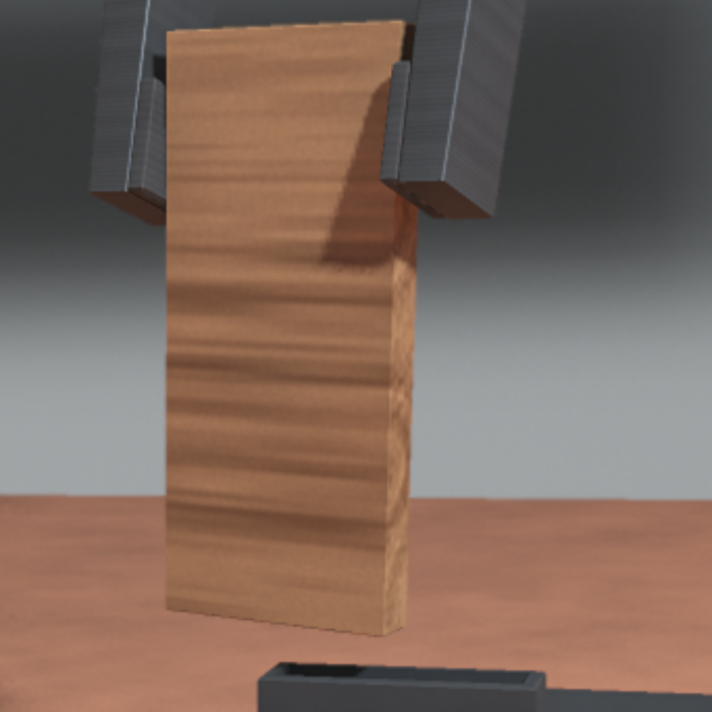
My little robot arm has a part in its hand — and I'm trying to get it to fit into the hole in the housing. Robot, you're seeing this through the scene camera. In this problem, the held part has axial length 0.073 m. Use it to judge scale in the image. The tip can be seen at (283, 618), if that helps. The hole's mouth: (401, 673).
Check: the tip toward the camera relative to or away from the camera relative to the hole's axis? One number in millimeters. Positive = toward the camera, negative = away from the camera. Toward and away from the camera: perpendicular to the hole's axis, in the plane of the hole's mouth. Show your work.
Tip at (283, 618), hole at (401, 673)
Gap along the axis ≈ 6.6 mm
Pushed straight in, it lands at (284, 668)
Its miss has a component of 6.2 px away from the camera
Scale that way ≈ 1.51 px/mm
Offset = 6.2 / 1.51 = 4.1 mm
So: -4.1
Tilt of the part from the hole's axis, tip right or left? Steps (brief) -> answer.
Tip at (283, 618)
50 mm back along its center line: (289, 224)
If it were straight, that would be at (277, 224)
The difference has a component of 12.6 px right
At about 8.06 px/mm, that's 12.6 / 8.06 = 1.6 mm
Its tail end leans asin(1.6 / 50) = 2° that way, so its tip points left
So: left
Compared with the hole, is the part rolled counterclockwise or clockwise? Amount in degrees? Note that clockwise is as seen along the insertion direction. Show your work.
Across its tip, its midline runs from (178, 605) to (394, 632)
Matched to the hole, that would run from (168, 610) to (402, 626)
So it's rolled about 13° clockwise
So: clockwise, 13°
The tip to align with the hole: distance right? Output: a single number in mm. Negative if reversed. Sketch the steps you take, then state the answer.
Tip at (283, 618), hole at (401, 673)
Gap along the axis ≈ 6.6 mm
Pushed straight in, it lands at (284, 668)
Its miss has a component of 117.4 px left
Scale that way ≈ 7.83 px/mm
Offset = 117.4 / 7.83 = 15.0 mm
So: 15.0
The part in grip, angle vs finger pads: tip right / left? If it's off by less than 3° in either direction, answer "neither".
neither
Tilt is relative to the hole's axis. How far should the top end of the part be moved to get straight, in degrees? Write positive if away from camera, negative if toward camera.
+3°
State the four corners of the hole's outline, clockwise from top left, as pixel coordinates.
(273, 675), (287, 664), (530, 672), (523, 684)
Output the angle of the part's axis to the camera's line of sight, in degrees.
77°
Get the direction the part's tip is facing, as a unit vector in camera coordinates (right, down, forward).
[0.00, 0.97, 0.22]
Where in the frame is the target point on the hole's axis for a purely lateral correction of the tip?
(401, 622)
